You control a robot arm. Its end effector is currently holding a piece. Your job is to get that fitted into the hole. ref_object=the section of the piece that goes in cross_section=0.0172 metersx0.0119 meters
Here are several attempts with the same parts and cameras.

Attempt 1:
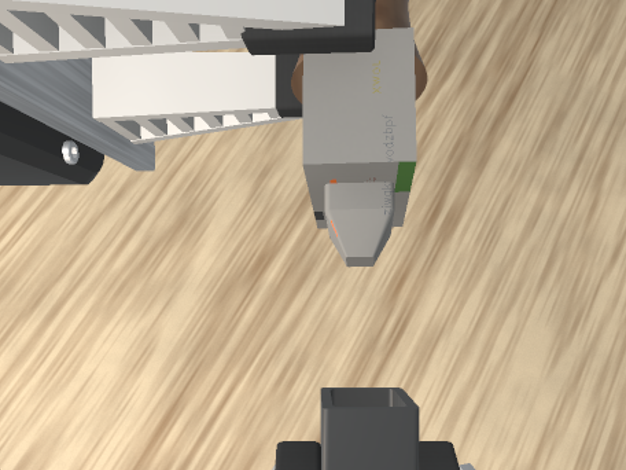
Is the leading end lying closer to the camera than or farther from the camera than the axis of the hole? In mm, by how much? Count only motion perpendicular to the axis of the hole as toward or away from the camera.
farther, 4.8 mm

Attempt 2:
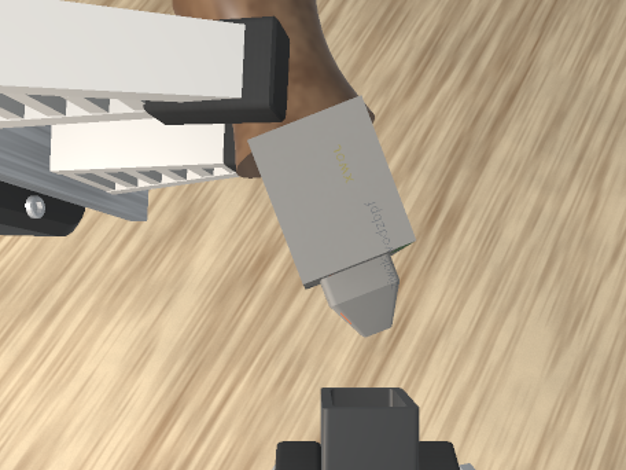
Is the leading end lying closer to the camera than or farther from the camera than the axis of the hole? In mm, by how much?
farther, 0.3 mm

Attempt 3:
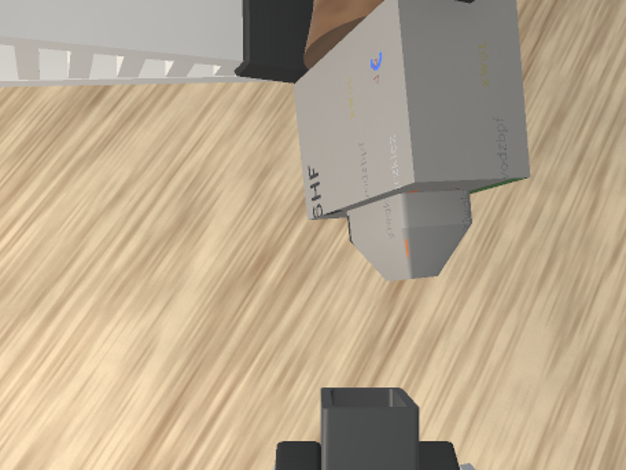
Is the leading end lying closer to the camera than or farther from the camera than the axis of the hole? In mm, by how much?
closer, 12.5 mm

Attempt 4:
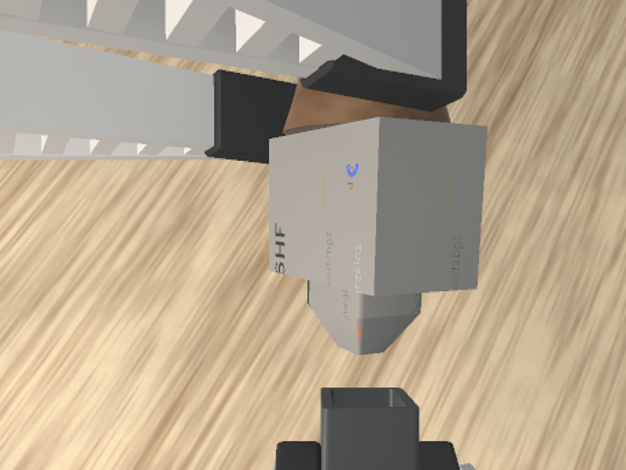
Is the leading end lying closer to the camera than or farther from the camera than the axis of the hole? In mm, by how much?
closer, 5.9 mm
